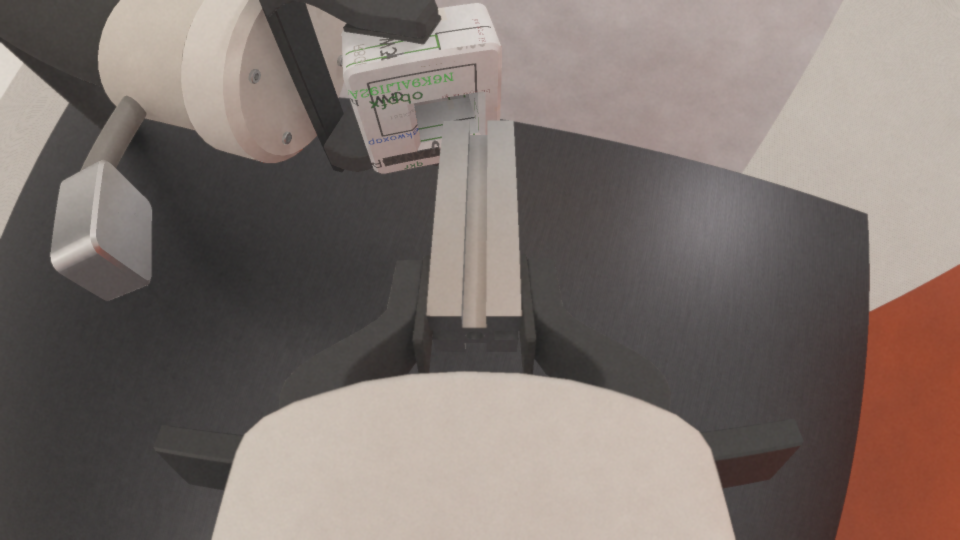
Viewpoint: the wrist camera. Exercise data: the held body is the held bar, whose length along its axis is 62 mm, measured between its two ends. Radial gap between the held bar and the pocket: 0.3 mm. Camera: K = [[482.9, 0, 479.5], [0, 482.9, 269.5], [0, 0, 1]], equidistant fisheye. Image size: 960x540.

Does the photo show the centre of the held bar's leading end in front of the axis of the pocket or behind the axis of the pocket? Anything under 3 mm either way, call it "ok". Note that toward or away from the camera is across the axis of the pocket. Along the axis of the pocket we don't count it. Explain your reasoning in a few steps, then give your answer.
Leading end at (479, 145), pocket at (449, 122)
Gap along the axis ≈ 16.4 mm
Pushed straight in, it lands at (468, 106)
Its miss has a component of 11.2 px toward the viewer
Scale that way ≈ 2.0 px/mm
Offset = 11.2 / 2.0 = 5.6 mm
=> in front

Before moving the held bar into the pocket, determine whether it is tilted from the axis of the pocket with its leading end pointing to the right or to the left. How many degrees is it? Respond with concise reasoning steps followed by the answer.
Leading end at (479, 145)
50 mm back along its center line: (475, 291)
If it were straight, that would be at (518, 299)
The difference has a component of 39.5 px to the left
At about 4.05 px/mm, that's 39.5 / 4.05 = 9.8 mm
Its rear end leans asin(9.8 / 50) = 11° that way, so its leading end points to the right
=> right, 11°

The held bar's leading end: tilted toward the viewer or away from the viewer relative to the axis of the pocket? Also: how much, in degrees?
away, 10°
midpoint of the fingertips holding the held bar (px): (475, 274)
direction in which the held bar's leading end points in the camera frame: [0.01, -0.85, 0.53]
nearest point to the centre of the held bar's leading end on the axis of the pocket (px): (457, 161)
